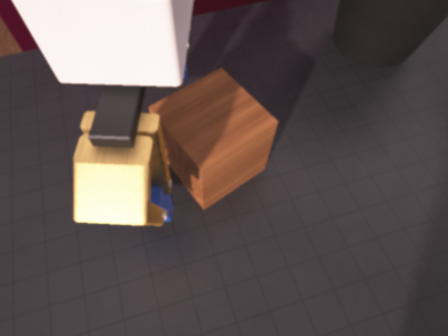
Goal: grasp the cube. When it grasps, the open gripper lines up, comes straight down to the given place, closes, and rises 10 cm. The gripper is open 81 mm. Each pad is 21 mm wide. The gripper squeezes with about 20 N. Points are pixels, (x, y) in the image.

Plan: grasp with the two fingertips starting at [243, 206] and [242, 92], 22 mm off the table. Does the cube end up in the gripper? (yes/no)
no
